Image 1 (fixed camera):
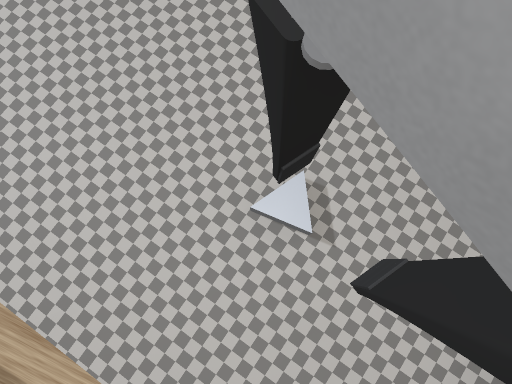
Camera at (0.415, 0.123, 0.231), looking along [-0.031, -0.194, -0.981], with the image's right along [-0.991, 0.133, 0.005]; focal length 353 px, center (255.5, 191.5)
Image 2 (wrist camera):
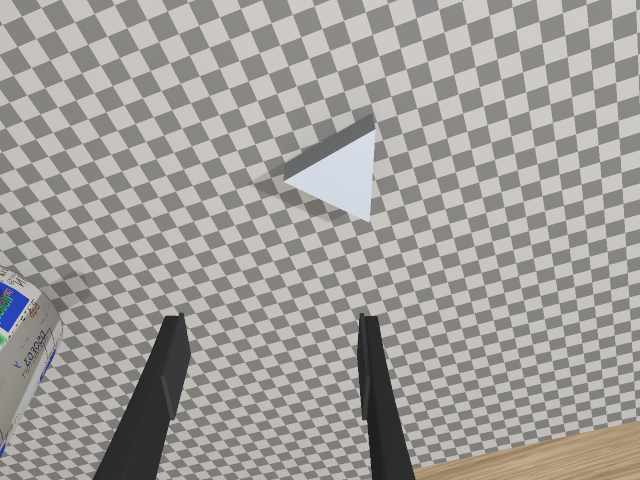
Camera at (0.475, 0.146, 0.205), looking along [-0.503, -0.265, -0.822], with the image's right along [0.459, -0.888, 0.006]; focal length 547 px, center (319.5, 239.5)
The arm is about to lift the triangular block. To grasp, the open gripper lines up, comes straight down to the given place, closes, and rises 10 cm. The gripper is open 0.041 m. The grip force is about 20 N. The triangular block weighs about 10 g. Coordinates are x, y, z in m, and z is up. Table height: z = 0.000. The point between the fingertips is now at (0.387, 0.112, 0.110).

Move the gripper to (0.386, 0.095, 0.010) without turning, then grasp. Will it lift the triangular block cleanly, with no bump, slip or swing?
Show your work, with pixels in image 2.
Open fingertips: (275, 171) and (377, 172)
Their height above the table: 0.010 m
Way in: clear.
The fingers overlap it by 0.006 m from their tips.
Width at the pads: 0.034 m
Once gripped, the pads press on it head-on.
Weight: about 10 g
Center of mass: (341, 170), 0.005 m horizontally from the middle of where it's gripped
The pads can hold that.
Answer: Yes
